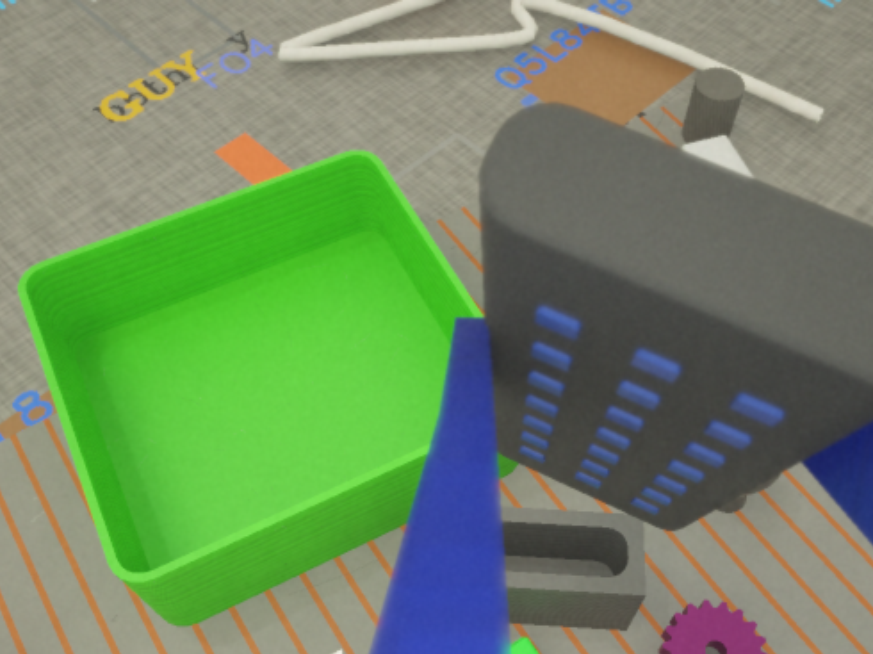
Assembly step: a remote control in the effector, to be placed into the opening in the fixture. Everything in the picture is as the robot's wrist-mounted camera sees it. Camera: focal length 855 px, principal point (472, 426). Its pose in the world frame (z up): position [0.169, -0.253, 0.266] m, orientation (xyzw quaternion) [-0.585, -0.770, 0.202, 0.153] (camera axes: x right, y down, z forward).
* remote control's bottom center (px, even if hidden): (594, 462)
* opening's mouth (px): (544, 548)
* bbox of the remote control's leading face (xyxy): [492, 402, 697, 525]
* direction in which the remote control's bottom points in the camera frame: [0.03, 0.23, 0.97]
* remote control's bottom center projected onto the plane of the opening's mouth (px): (564, 571)
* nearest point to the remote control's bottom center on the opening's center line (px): (567, 433)

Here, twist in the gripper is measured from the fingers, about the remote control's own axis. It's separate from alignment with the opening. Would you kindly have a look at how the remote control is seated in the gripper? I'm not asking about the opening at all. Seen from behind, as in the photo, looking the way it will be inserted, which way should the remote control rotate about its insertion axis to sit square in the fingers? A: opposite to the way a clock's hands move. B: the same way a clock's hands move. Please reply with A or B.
A

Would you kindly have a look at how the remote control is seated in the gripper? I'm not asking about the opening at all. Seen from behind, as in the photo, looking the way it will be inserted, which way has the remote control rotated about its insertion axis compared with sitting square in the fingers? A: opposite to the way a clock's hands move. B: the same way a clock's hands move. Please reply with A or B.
B

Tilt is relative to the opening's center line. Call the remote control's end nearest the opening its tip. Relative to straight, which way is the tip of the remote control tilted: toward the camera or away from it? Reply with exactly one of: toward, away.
away

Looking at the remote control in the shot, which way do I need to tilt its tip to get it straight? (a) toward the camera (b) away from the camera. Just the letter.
a

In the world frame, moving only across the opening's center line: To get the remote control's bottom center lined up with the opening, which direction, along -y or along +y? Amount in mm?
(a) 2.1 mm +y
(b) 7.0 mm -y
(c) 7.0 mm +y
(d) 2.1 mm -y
b

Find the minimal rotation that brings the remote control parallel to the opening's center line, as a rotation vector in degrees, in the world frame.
[3, -16, 0]

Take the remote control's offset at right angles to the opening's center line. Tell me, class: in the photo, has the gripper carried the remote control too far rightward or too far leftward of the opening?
It has carried it too far rightward.

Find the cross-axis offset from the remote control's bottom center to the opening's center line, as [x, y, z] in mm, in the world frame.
[-5.3, -7.0, 0.0]

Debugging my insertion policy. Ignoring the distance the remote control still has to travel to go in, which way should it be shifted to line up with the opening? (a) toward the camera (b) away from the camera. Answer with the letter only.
b

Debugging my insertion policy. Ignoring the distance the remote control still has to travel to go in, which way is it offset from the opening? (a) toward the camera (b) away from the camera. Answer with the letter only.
a

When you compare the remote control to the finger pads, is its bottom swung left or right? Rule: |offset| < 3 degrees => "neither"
neither

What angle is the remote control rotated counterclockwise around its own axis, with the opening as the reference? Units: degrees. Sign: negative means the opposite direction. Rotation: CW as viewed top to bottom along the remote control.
-22

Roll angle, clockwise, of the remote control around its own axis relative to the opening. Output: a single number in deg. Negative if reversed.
22
